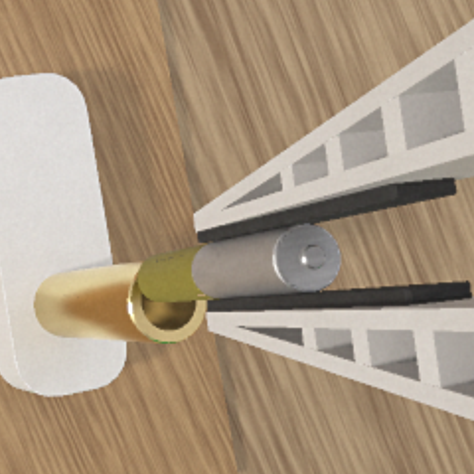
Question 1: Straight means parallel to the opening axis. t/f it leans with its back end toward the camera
true
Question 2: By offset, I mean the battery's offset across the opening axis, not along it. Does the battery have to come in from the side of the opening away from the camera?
No
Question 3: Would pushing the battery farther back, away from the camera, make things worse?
No
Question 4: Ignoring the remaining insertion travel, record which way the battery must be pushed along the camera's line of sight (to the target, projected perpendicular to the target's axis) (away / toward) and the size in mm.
Away, 2.0 mm
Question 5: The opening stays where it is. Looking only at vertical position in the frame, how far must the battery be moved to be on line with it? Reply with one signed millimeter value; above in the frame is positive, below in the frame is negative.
-4.9 mm
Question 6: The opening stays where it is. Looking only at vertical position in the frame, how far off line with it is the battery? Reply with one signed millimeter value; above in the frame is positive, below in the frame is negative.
+4.9 mm
